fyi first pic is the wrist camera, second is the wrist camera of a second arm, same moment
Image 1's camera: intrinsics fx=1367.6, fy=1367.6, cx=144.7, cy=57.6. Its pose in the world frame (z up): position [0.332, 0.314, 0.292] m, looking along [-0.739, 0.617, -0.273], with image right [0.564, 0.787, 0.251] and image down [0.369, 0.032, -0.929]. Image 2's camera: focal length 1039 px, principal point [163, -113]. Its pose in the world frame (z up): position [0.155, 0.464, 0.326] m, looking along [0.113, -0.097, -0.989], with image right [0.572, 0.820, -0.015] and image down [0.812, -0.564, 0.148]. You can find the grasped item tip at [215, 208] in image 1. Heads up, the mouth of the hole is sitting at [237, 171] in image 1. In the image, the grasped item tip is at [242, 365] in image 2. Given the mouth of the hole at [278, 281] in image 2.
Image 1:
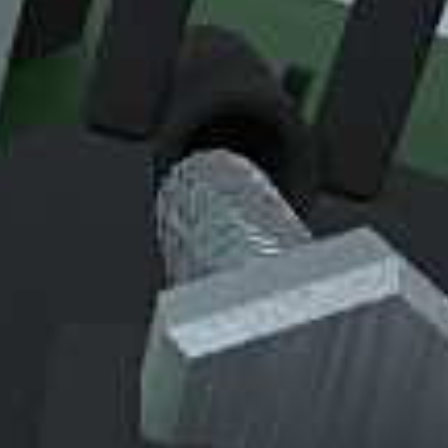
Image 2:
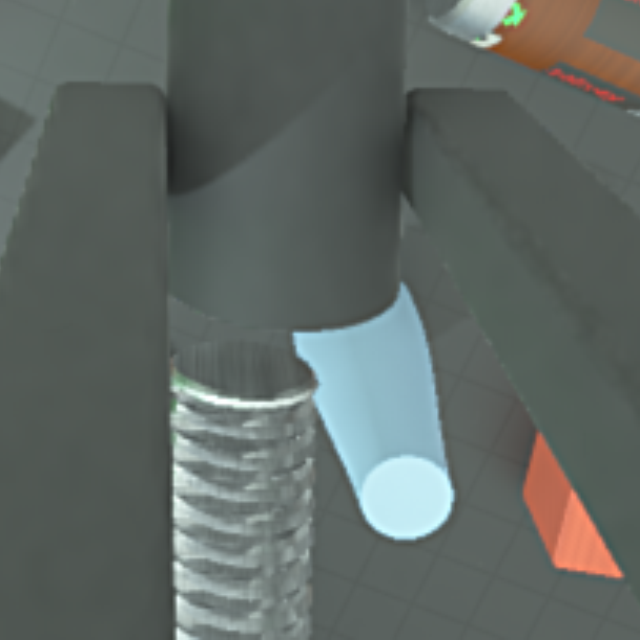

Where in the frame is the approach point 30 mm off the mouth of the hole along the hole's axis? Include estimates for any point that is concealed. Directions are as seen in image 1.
[260, 232]

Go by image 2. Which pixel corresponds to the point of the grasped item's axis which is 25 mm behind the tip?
[232, 618]

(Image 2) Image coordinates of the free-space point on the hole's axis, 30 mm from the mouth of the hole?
[270, 577]

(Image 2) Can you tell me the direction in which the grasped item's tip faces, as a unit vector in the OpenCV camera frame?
[0.05, -1.00, 0.08]

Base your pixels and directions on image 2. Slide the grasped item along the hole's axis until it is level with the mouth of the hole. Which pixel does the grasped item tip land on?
[245, 268]

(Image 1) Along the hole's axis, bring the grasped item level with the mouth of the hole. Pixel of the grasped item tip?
[209, 188]

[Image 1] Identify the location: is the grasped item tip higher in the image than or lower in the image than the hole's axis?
Lower

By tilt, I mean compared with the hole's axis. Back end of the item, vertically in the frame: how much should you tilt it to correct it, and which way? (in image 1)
6°, down

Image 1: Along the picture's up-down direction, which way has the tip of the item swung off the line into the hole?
Downward

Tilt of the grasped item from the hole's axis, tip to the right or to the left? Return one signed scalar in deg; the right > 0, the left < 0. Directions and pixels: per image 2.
1

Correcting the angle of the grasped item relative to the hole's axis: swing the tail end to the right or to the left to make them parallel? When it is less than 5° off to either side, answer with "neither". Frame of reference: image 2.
neither
